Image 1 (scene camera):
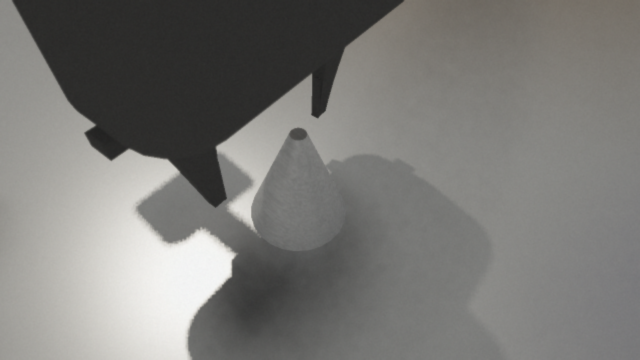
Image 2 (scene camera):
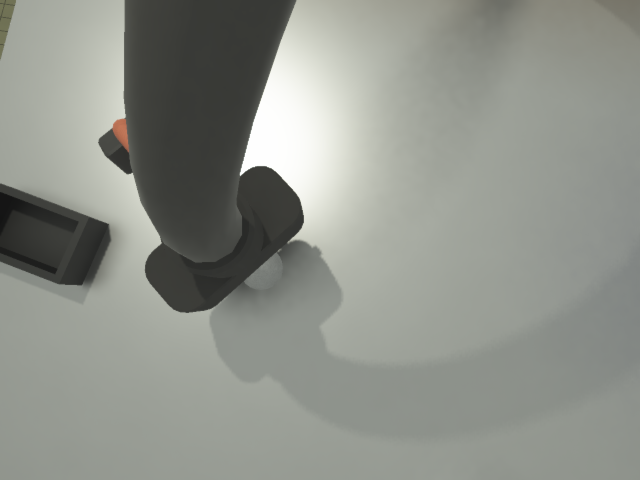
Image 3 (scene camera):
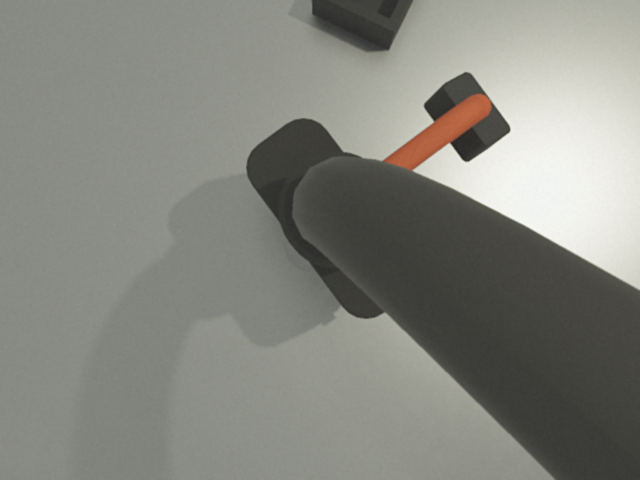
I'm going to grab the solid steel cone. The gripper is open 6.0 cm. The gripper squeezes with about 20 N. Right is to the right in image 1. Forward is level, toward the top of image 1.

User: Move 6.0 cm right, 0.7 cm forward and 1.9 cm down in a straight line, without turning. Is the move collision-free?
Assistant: No.
